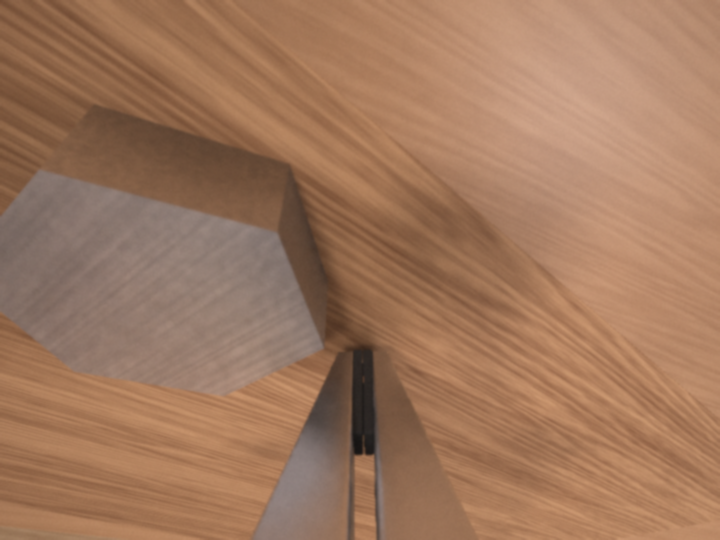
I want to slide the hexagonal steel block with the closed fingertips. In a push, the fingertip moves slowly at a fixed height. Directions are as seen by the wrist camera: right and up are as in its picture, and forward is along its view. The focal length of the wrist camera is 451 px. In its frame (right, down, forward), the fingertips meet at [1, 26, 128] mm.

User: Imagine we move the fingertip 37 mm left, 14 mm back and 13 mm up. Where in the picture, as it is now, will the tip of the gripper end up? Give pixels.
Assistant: [216, 323]

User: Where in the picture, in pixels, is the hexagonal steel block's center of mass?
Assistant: [171, 277]

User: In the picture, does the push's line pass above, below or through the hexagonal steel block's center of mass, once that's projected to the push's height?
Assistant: Below it

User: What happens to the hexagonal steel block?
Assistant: It slides, and turns clockwise by about 25° (seen from above).
